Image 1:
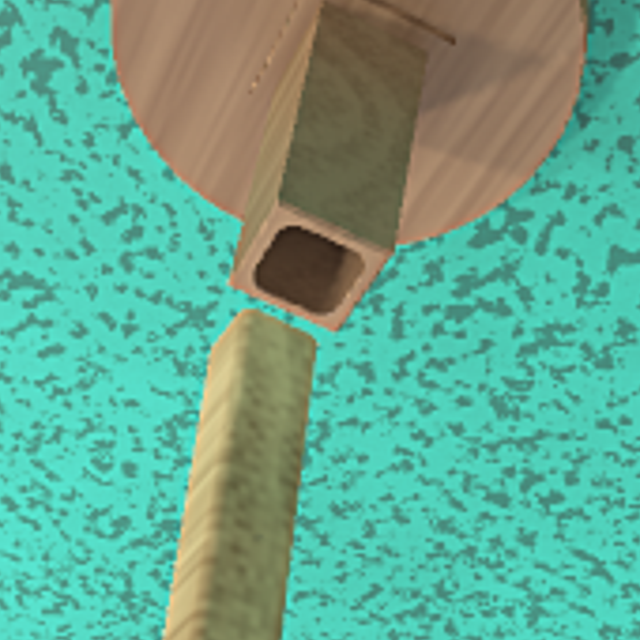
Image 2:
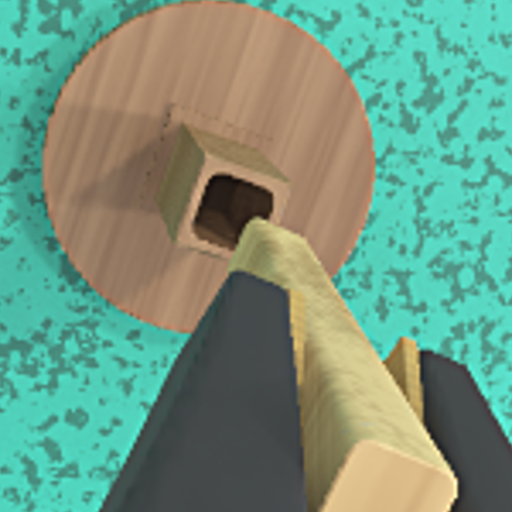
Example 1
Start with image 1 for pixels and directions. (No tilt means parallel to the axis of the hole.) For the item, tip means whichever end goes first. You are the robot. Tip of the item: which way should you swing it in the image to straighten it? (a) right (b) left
a
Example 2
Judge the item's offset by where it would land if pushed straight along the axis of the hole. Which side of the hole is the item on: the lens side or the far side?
the lens side
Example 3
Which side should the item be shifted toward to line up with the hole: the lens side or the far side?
the far side
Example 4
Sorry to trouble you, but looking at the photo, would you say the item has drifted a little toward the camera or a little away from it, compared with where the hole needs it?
toward
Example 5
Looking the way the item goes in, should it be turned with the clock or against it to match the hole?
Against it
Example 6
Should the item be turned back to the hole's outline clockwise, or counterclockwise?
counterclockwise
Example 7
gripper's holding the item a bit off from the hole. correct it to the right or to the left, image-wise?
to the right
